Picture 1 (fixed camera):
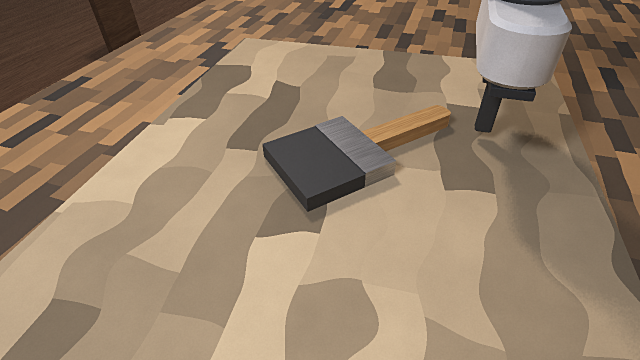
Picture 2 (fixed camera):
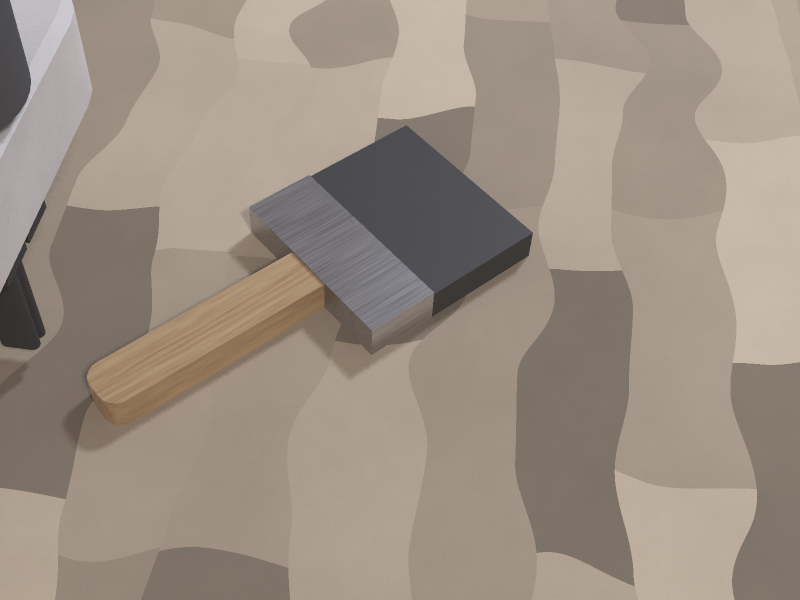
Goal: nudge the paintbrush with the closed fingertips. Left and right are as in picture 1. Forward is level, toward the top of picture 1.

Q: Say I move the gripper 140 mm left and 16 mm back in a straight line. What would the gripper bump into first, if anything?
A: The paintbrush
